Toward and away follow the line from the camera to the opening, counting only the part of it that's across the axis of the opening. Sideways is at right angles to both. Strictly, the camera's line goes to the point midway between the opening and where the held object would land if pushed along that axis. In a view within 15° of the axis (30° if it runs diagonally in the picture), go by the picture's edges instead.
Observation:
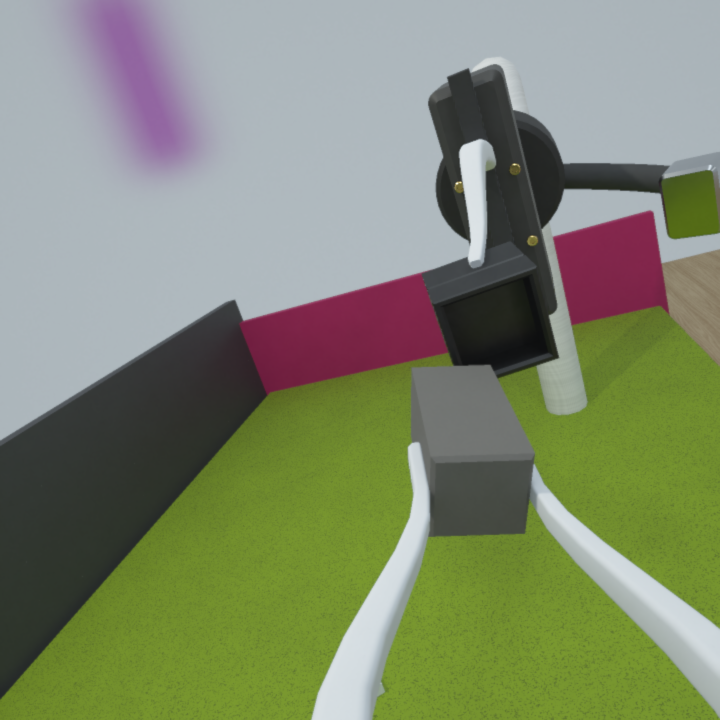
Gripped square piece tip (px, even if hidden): (448, 399)
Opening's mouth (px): (497, 331)
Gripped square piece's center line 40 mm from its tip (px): (476, 487)
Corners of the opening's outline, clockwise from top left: (443, 308), (530, 277), (549, 354), (468, 381)
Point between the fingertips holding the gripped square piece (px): (464, 446)
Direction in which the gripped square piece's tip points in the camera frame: [-0.01, -0.43, 0.90]
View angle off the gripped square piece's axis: 31°
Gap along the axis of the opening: 4.8 mm
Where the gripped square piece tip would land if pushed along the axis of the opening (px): (446, 391)
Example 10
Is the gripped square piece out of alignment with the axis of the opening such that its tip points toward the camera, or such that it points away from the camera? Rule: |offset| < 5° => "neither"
neither
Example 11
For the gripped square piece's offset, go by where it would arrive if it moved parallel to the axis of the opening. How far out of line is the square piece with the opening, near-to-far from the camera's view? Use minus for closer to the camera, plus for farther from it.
+11.1 mm
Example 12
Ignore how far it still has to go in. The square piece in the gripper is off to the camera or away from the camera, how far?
Away from the camera, 11.1 mm.
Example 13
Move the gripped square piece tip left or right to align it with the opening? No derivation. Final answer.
Right
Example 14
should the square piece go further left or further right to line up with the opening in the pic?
further right
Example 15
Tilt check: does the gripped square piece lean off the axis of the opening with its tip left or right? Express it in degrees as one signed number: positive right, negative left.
0
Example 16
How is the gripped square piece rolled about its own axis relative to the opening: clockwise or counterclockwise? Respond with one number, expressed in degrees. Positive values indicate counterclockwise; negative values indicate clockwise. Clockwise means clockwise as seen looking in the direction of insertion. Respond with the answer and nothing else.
-19
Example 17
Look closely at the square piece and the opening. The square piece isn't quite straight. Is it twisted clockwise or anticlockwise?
clockwise
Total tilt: 0°
